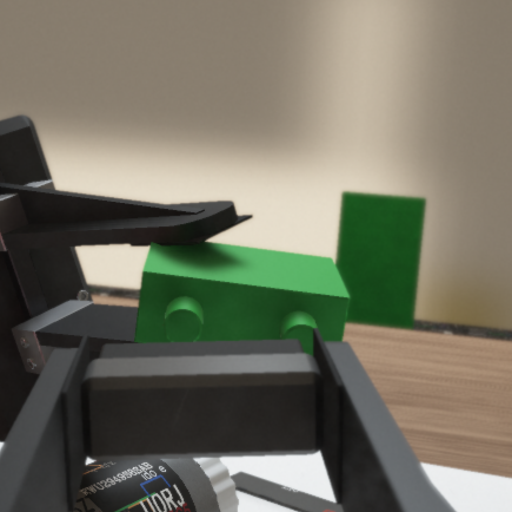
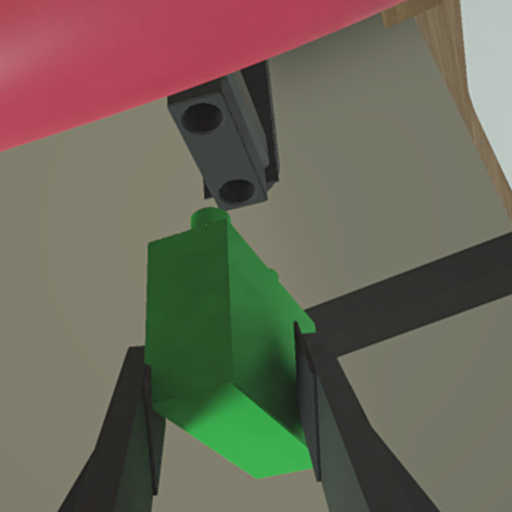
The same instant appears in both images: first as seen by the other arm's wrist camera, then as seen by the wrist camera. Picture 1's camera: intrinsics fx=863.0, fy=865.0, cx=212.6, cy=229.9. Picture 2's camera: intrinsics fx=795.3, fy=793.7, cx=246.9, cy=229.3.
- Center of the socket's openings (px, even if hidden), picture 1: (202, 371)
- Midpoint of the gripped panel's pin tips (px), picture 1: (242, 336)
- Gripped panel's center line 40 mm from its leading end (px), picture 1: (239, 283)
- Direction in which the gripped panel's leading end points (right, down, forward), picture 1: [-0.01, 0.24, -0.97]
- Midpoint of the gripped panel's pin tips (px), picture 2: (236, 247)
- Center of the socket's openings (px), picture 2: (221, 157)
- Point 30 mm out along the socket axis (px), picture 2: (229, 259)
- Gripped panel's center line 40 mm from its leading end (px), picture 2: (244, 409)
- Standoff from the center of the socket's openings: 20 mm
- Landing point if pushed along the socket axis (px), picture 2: (231, 182)
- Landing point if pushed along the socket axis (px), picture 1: (247, 368)
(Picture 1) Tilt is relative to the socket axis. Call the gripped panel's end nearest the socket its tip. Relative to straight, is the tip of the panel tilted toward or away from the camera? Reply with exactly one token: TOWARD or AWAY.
AWAY
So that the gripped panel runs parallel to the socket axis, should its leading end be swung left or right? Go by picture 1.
Right
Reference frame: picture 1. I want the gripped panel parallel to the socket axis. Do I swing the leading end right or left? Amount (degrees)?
Right, 2°
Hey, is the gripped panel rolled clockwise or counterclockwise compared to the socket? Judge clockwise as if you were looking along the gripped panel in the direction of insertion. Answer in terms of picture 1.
Counterclockwise
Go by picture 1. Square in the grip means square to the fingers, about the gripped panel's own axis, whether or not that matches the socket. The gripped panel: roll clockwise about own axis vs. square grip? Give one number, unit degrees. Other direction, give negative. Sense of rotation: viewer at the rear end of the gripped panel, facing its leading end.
-24
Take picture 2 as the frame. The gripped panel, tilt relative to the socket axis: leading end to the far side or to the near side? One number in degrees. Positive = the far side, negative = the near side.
-2
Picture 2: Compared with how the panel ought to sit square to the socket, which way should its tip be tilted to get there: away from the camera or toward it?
Away from the camera
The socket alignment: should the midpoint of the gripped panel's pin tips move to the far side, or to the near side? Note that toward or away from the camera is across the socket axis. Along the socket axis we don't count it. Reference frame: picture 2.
Near side
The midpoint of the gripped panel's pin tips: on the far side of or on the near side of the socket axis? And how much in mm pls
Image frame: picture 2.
Far side, 9 mm
